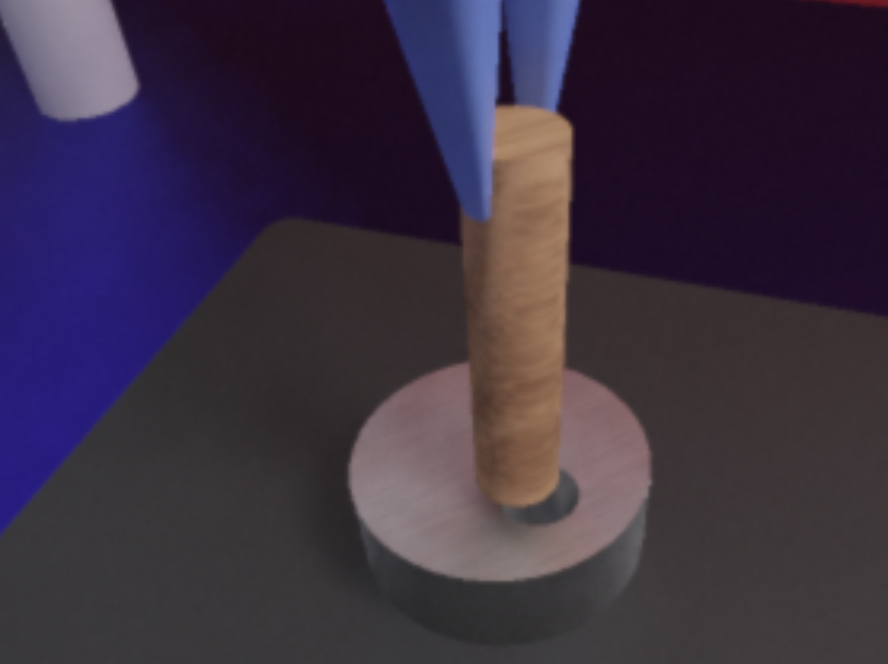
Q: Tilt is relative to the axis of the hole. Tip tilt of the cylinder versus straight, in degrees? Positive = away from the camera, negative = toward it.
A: -2°
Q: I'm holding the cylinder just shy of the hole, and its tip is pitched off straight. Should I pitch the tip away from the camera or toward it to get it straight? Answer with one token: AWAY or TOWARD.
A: AWAY
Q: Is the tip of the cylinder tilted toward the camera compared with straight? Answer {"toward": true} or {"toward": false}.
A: {"toward": true}
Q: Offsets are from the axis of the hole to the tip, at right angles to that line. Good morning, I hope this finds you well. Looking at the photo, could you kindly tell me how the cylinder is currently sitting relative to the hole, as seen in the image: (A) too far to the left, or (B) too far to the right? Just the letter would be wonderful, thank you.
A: A
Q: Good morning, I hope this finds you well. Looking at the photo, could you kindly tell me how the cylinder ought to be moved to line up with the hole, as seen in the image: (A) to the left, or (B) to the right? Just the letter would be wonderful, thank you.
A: B
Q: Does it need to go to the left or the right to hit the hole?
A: right
